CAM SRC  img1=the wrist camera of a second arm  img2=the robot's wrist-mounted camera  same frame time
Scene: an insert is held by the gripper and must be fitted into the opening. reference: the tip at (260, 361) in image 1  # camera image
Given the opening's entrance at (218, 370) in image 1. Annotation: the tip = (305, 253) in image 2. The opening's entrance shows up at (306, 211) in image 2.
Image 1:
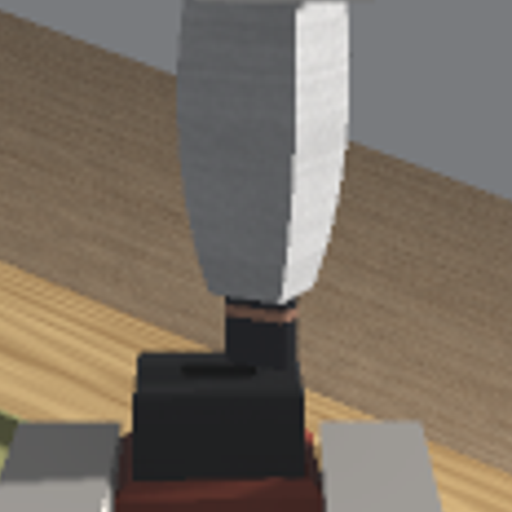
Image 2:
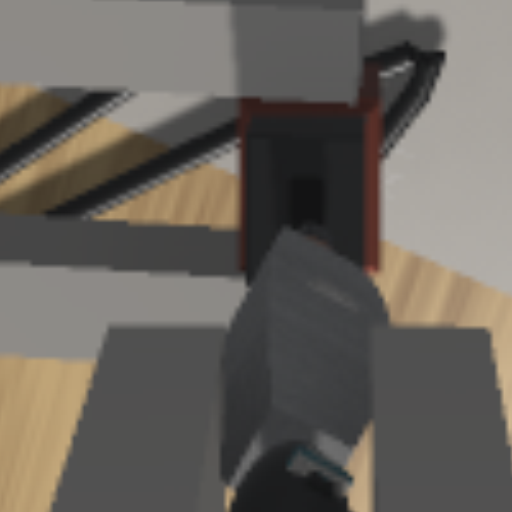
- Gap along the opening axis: 0.7 mm

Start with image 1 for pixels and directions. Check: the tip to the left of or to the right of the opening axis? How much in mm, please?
Right, 3.8 mm

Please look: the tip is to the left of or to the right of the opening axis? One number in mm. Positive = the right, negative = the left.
3.8

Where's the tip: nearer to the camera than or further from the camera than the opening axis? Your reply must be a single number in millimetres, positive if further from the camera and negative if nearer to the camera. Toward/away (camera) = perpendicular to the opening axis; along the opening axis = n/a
0.0
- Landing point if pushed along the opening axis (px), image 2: (305, 251)

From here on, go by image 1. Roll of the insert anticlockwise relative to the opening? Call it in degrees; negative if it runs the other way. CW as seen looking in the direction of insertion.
-28.4

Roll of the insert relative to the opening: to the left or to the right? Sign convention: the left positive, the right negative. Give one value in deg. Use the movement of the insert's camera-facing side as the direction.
28.4
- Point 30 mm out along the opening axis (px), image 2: (290, 330)
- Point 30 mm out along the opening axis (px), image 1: (218, 35)

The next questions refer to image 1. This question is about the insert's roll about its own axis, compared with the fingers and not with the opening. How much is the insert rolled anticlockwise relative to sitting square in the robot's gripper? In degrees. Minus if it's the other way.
-28.4
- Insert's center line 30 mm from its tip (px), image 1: (265, 26)
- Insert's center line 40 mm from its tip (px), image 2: (292, 444)
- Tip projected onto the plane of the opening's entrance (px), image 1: (260, 369)
